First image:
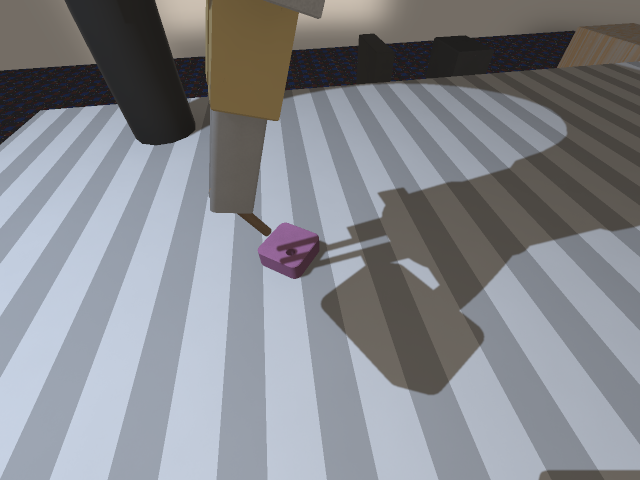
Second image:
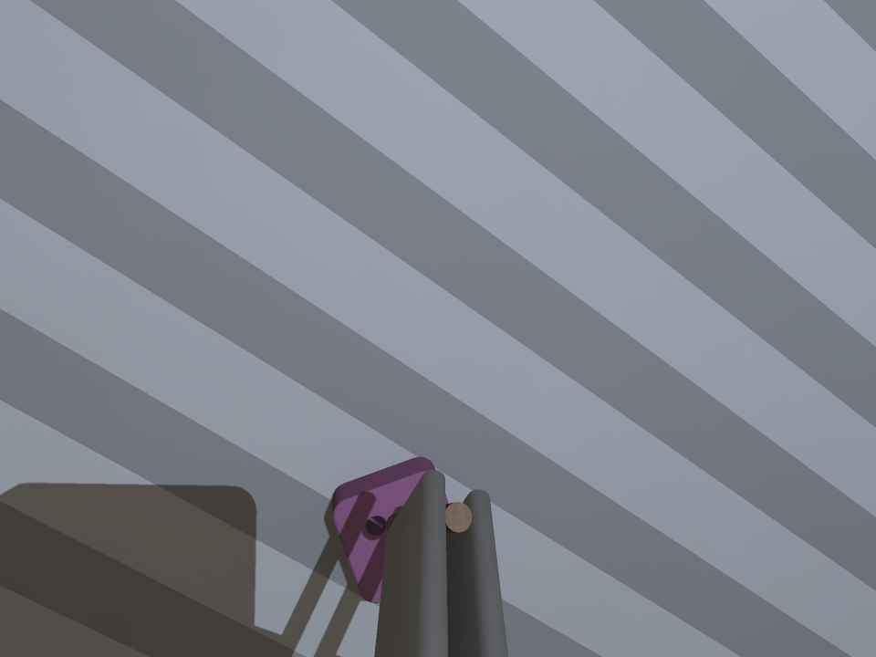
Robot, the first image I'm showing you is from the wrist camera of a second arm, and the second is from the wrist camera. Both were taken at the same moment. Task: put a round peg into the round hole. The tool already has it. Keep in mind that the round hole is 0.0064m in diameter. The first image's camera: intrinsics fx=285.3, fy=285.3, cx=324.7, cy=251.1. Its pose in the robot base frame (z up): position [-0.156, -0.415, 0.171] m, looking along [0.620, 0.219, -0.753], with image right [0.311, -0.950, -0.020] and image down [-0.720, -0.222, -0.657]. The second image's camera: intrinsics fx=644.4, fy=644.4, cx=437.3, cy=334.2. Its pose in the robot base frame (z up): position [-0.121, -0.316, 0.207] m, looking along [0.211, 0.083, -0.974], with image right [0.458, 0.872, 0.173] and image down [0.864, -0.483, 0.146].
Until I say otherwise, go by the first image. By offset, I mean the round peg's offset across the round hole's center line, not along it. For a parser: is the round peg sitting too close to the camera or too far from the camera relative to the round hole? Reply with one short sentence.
It is too close to the camera.

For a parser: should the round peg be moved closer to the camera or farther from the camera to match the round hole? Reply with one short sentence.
It should be moved farther from the camera.

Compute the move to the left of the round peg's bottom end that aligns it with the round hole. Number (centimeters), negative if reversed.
-1.25

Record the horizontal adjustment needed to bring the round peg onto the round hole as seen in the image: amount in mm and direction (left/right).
12.5 mm right

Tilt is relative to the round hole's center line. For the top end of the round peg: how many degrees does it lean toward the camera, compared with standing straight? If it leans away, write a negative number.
+3.5°

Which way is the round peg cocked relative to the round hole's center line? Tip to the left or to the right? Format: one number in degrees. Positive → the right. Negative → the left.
+27.6

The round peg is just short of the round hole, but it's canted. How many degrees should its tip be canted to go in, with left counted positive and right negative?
+27.6°
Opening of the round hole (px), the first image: (290, 251)
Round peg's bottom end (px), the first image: (267, 232)
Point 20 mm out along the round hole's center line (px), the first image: (287, 232)
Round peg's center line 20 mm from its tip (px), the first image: (247, 215)
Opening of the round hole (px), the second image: (376, 526)
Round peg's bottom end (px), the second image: (396, 524)
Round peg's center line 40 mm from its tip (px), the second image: (447, 518)
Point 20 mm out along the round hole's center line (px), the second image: (382, 556)
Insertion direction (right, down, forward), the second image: [-0.17, -0.15, 0.97]
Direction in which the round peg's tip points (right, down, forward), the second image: [-0.33, 0.30, 0.89]
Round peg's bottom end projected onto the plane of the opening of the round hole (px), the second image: (387, 488)
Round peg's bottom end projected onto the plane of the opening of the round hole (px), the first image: (274, 258)
